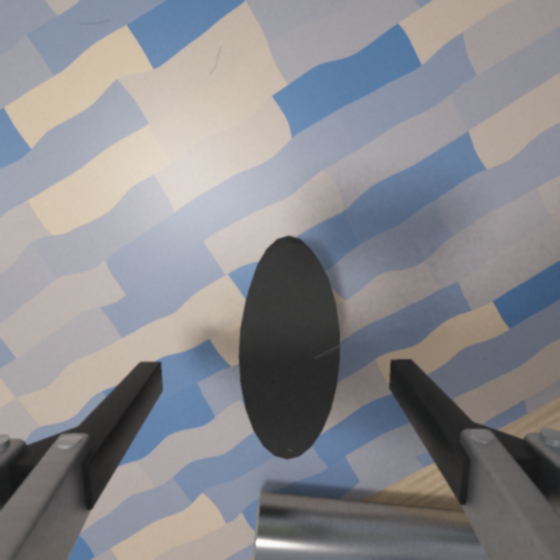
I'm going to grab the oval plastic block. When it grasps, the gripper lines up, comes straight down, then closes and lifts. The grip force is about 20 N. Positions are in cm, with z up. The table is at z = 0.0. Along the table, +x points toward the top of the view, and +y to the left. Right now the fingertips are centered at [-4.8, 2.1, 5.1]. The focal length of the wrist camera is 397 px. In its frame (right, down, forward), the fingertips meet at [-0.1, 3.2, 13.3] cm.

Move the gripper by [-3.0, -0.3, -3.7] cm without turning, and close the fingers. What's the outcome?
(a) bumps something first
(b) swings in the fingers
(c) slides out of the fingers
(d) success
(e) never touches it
d

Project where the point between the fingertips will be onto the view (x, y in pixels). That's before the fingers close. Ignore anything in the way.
[283, 402]

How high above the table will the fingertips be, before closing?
1.4 cm

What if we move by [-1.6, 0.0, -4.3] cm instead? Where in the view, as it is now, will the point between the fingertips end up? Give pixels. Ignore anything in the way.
[276, 368]

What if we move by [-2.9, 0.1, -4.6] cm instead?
[273, 390]

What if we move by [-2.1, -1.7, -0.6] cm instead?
[323, 423]

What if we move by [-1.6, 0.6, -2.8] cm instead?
[261, 383]

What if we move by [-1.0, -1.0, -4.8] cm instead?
[297, 350]

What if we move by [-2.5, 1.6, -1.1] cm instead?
[234, 424]
